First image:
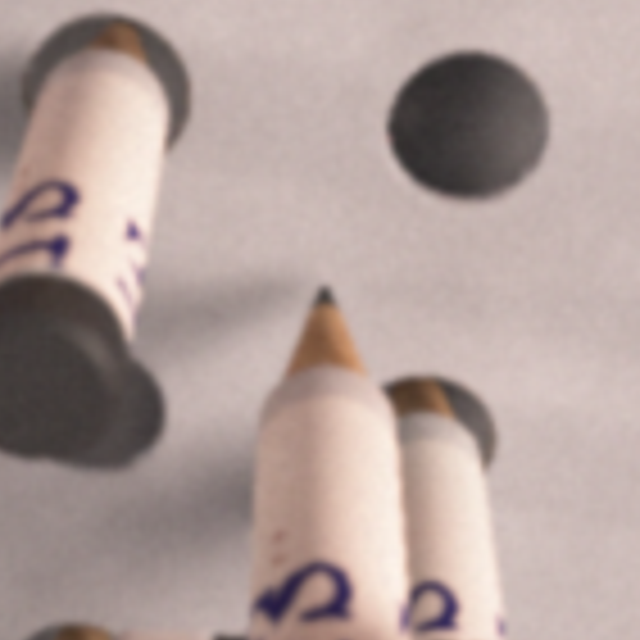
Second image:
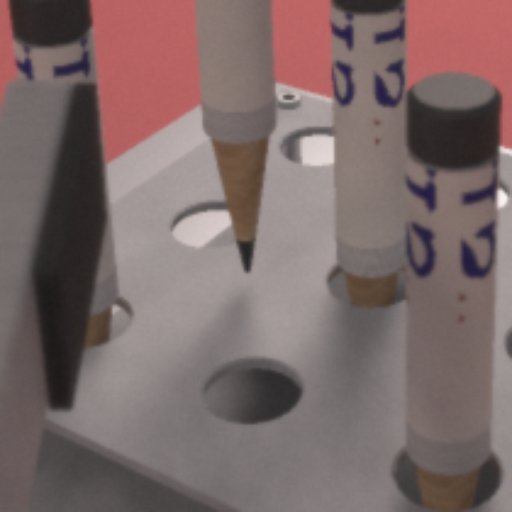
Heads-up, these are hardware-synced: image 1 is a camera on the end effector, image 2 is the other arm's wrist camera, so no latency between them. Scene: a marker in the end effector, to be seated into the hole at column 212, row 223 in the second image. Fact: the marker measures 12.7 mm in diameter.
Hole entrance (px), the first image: (465, 130)
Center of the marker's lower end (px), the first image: (324, 290)
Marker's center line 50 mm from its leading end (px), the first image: (327, 543)
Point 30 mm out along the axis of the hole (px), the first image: (486, 252)
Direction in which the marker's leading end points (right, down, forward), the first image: [-0.01, -0.53, 0.85]
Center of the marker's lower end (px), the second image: (247, 270)
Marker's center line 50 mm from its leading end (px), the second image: (234, 17)
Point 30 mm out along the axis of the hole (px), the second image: (203, 85)
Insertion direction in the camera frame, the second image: [0.02, 0.91, 0.42]
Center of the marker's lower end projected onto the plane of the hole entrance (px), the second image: (248, 283)
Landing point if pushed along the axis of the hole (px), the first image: (324, 279)
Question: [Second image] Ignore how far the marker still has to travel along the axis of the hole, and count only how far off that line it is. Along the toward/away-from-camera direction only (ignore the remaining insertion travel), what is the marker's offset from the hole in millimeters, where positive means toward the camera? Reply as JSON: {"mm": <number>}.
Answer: {"mm": 21}
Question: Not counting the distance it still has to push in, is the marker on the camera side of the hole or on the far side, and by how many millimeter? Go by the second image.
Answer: On the camera side, 21 mm.
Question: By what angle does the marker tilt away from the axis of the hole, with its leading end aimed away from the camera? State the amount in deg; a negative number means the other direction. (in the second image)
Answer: 0
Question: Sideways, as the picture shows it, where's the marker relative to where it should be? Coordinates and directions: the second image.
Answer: Too far right
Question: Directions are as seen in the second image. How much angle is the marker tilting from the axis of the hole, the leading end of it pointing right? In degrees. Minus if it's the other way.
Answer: 0
